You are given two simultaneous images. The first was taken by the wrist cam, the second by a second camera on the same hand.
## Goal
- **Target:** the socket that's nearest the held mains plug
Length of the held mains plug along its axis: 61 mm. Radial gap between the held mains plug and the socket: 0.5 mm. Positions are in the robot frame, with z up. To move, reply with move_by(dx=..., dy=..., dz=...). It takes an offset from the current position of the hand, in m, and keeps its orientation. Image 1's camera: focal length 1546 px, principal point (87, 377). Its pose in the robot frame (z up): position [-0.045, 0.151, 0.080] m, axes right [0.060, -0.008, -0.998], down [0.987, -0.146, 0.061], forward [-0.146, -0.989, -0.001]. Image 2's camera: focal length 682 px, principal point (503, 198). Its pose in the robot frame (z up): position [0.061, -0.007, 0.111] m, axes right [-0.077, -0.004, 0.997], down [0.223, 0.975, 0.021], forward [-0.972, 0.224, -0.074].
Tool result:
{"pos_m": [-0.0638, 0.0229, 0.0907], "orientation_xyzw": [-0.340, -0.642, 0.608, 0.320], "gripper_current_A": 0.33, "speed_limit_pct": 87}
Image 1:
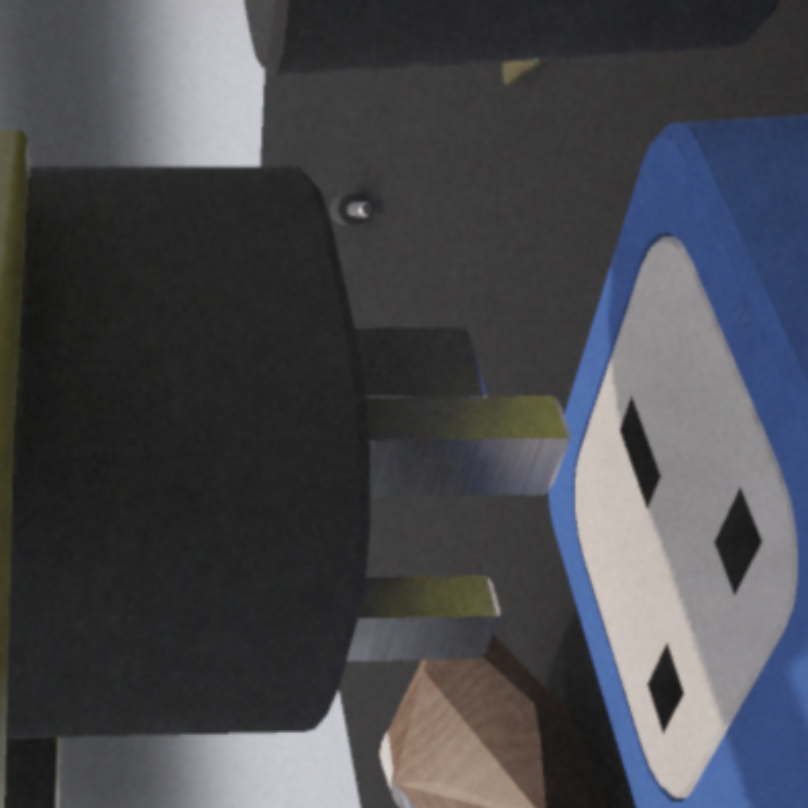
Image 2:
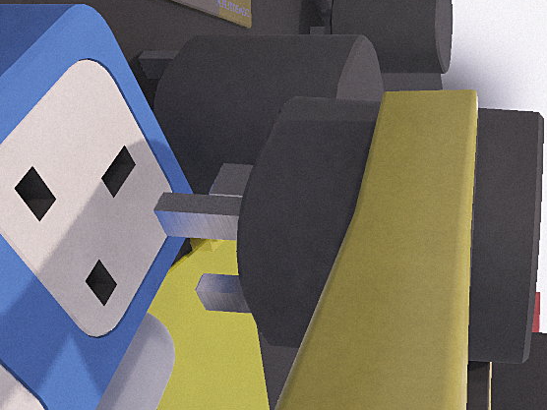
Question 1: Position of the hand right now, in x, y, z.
[-0.0638, 0.0229, 0.0907]
